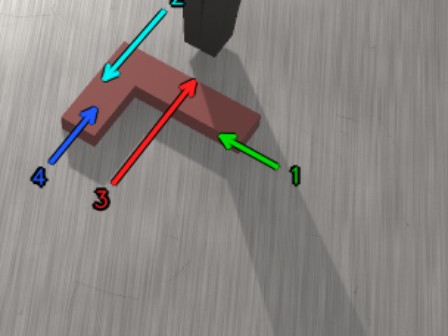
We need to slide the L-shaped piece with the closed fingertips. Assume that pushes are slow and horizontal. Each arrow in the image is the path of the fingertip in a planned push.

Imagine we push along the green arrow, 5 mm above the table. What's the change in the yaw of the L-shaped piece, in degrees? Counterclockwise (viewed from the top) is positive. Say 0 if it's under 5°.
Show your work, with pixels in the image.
The push goes from (276, 166) to (221, 136).
In the image, it goes mostly left.
The center of mass is at (155, 100).
The push's line passes through the center of mass.
Pushing left, through the center of mass, slides it with almost no turn.
Answer: 0
